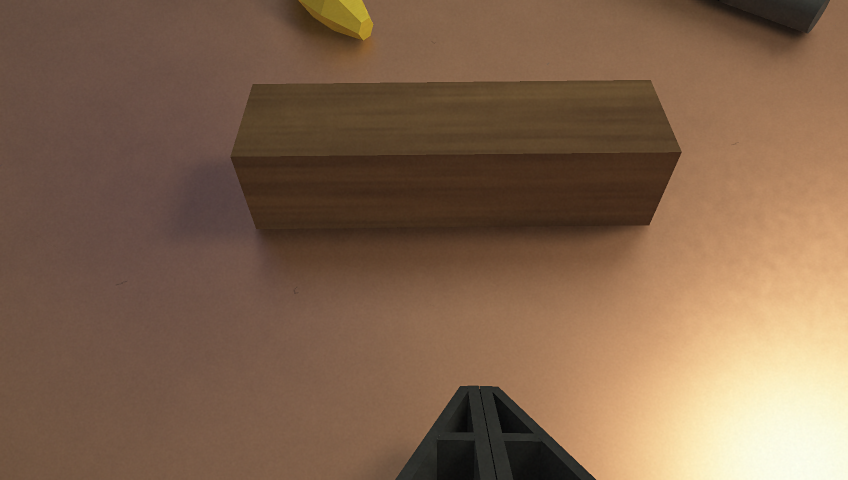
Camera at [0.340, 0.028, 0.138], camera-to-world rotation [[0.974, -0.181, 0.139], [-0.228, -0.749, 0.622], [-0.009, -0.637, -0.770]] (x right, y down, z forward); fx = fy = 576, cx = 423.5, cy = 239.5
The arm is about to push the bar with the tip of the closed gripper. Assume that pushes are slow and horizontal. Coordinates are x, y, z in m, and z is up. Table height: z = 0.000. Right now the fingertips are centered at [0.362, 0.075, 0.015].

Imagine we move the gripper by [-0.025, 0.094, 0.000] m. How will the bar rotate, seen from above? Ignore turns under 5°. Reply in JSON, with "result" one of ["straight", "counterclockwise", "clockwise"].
{"result": "clockwise"}

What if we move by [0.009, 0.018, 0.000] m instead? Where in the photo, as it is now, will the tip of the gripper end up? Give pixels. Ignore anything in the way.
[491, 339]

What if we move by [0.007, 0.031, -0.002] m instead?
[471, 301]

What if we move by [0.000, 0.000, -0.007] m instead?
[476, 428]

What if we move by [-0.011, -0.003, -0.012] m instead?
[433, 460]

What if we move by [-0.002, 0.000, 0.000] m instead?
[468, 419]
